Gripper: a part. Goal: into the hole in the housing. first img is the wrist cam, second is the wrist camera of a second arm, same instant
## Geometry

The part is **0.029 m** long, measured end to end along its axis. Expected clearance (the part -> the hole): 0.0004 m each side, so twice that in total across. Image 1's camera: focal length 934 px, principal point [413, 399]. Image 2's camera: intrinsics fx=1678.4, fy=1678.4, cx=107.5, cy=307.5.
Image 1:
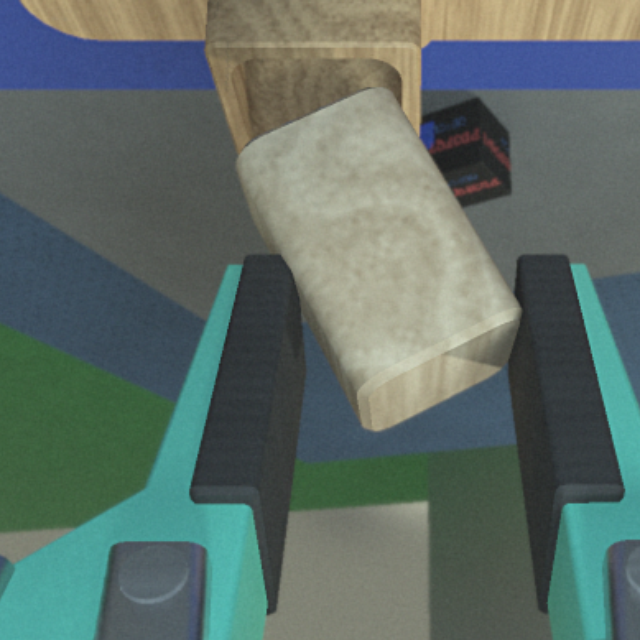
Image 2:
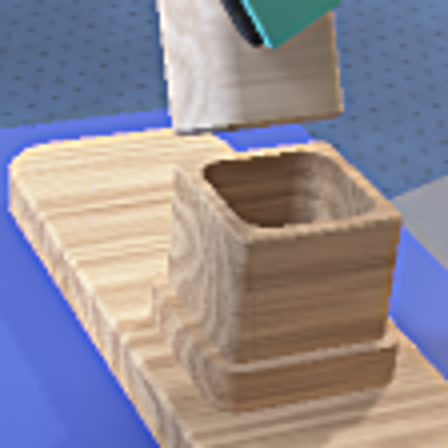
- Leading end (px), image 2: [257, 127]
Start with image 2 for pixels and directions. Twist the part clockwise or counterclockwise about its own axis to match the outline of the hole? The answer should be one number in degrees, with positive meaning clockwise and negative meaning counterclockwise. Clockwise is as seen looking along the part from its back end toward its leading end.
0
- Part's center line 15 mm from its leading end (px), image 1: [379, 265]
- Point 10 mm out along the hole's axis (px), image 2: [294, 119]
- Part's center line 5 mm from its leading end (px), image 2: [253, 89]
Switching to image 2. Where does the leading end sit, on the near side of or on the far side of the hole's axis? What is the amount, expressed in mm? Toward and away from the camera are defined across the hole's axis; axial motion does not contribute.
2 mm to the near side
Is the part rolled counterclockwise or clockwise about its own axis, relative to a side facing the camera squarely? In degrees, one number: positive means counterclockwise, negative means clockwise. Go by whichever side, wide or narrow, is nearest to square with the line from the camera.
+24
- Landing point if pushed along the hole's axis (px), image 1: [319, 83]
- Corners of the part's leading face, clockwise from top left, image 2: [174, 137], [288, 123], [345, 117], [223, 132]
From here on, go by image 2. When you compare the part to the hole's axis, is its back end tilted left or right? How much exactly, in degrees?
12 degrees left
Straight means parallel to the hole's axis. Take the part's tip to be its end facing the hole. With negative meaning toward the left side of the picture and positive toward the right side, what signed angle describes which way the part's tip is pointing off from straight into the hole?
+12°
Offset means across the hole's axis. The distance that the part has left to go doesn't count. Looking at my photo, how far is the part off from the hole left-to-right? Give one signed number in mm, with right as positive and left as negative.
-5 mm
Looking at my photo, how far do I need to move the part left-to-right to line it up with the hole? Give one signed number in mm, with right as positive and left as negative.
+5 mm
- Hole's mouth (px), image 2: [286, 187]
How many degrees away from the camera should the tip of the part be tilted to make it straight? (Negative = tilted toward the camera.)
25°
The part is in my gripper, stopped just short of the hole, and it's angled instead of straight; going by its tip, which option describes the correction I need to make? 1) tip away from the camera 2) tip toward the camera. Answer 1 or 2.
1
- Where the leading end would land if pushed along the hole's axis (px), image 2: [251, 191]
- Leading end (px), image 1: [317, 155]
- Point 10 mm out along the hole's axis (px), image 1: [319, 184]
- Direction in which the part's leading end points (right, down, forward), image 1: [-0.47, -0.85, 0.25]
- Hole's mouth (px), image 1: [321, 109]
